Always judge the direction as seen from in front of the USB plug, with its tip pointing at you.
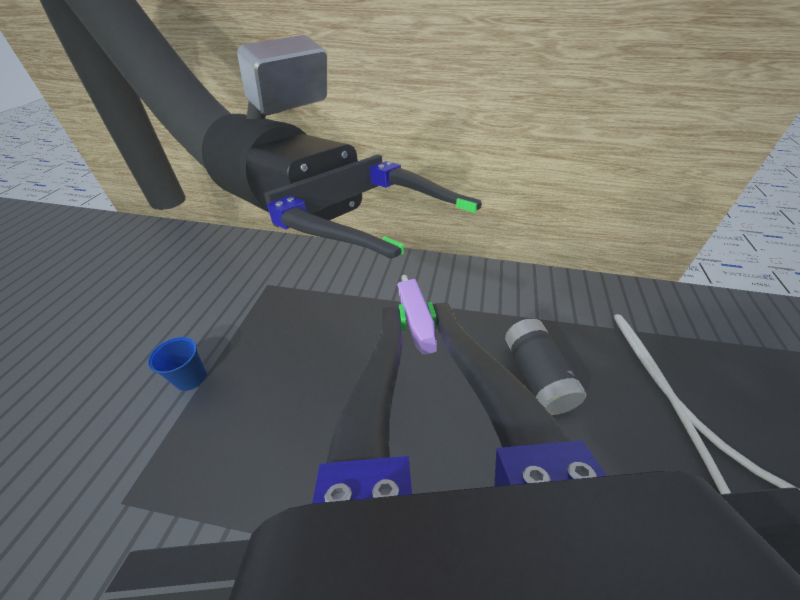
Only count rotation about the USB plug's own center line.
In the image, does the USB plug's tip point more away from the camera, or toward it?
away
